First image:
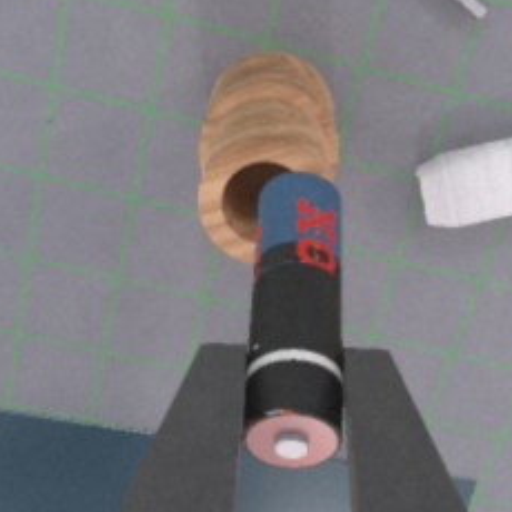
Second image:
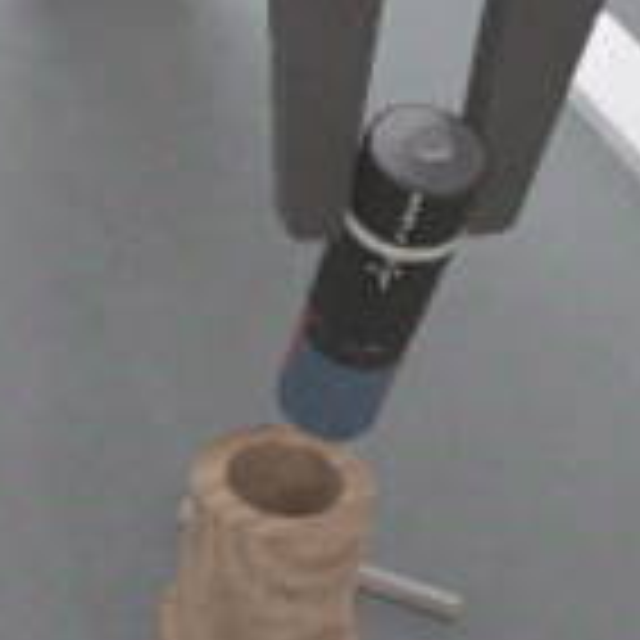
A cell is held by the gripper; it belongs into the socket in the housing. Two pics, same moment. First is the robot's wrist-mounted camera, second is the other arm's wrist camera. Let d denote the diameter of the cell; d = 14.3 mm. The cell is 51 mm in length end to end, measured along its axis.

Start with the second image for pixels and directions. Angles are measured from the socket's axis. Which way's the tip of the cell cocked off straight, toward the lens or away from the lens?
Away
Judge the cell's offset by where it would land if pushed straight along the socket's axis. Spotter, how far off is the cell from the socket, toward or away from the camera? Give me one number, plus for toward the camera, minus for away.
-6.6 mm
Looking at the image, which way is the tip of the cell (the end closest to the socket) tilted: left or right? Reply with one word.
left
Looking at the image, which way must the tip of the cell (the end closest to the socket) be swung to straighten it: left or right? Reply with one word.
right
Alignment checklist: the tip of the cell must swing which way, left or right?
right
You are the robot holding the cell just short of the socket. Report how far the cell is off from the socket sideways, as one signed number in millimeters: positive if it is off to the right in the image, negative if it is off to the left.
+3.9 mm
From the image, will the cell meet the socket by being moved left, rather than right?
Yes
